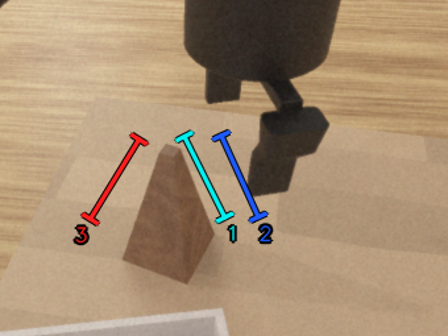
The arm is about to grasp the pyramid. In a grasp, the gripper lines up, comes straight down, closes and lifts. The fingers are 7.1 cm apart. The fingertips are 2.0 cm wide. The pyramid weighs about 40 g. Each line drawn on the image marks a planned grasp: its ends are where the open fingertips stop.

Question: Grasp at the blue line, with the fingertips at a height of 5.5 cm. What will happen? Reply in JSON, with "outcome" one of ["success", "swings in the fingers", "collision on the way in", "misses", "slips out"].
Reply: {"outcome": "misses"}
